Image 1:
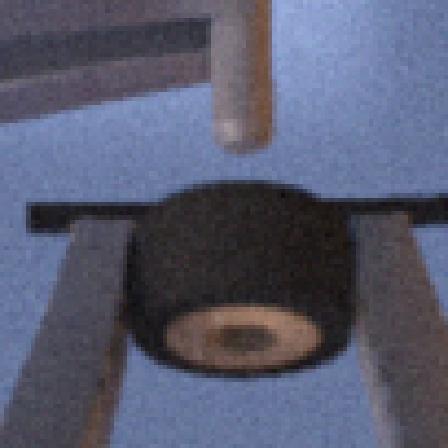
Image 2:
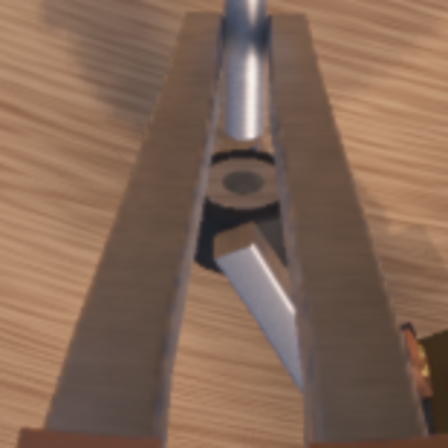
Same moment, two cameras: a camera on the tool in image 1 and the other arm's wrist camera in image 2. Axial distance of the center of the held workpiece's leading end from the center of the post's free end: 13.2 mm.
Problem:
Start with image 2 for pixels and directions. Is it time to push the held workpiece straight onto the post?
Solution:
Yes. It's lined up and straight, so slide it straight on.
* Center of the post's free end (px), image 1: (242, 147)
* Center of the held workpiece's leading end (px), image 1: (242, 229)
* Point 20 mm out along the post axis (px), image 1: (242, 274)
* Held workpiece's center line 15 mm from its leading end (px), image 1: (242, 329)
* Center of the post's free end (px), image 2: (243, 134)
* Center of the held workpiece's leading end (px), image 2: (243, 182)
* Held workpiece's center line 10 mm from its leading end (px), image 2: (242, 216)
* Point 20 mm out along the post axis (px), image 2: (242, 205)
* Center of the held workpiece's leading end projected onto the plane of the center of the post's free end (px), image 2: (244, 134)
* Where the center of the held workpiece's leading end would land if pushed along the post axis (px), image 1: (242, 147)
